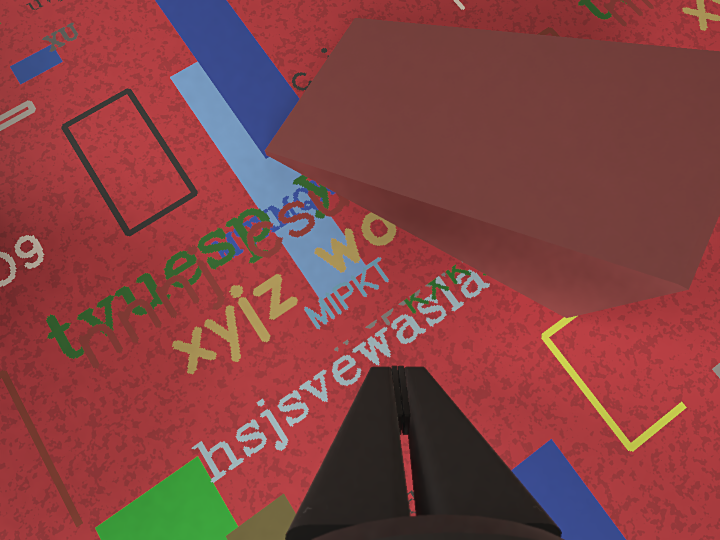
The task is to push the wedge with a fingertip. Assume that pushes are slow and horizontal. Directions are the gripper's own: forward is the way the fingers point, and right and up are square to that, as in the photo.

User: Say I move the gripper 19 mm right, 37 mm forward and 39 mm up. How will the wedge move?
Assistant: It slides, and turns clockwise by about 10° (seen from above).

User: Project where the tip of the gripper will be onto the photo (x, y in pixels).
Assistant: [461, 175]

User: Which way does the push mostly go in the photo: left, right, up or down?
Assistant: up

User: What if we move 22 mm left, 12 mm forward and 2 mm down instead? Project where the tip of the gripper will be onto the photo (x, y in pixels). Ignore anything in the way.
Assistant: [314, 348]

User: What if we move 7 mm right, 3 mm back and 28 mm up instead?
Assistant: [437, 286]

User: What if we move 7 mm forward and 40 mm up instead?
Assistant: [402, 216]
